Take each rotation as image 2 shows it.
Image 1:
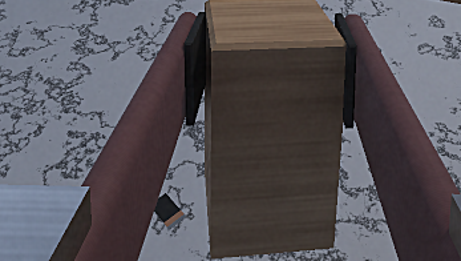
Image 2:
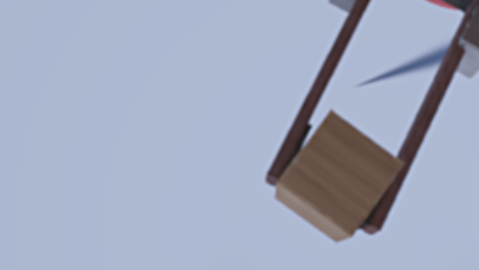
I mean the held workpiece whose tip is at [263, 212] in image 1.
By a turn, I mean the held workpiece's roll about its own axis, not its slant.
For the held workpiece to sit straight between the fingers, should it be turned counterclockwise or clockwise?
Counterclockwise
